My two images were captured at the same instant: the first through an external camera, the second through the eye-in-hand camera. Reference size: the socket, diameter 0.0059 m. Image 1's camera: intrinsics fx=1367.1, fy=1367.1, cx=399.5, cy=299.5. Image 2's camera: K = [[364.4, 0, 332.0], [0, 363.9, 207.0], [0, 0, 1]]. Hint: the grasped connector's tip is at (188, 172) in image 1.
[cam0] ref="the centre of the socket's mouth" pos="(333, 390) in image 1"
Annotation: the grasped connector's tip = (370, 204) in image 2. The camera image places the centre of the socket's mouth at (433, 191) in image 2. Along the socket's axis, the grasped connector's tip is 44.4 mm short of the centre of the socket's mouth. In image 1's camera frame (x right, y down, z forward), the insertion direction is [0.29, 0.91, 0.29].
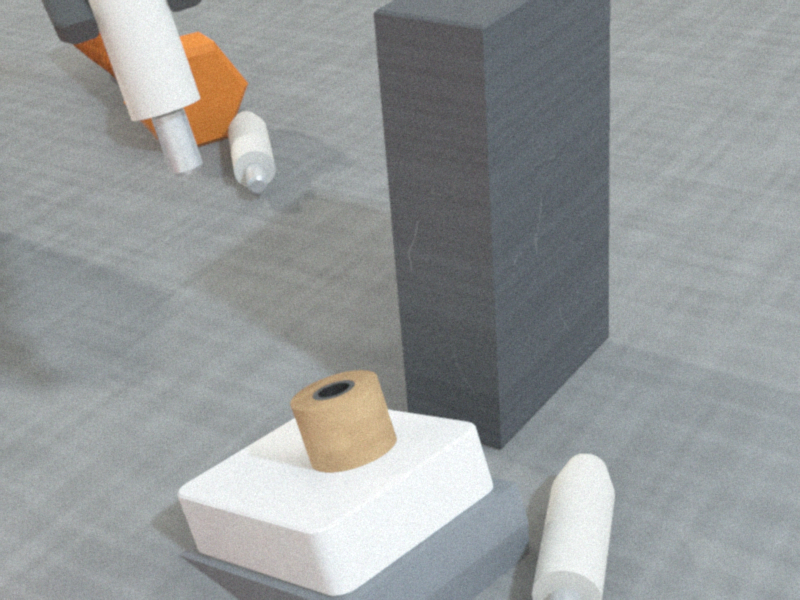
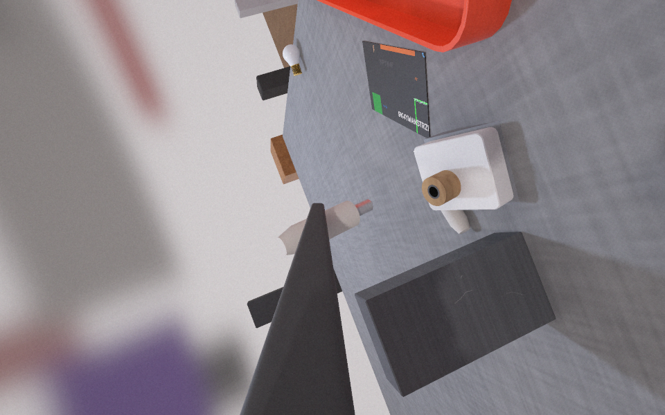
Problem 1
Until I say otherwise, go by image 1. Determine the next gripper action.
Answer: Shift the grasped connector 11.2 mm to the right and 0.6 mm further from the camera. Then slide it straight in.
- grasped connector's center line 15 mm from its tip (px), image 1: (157, 85)
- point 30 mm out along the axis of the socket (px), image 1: (280, 231)
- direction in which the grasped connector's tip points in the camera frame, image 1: [0.29, 0.91, 0.29]
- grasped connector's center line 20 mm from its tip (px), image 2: (334, 221)
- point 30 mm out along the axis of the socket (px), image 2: (392, 213)
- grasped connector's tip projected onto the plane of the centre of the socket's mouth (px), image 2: (436, 172)
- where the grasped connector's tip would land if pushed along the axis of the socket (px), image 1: (273, 412)
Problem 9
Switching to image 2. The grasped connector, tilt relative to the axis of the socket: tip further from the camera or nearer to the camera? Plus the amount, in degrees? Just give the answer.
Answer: 0.0 degrees
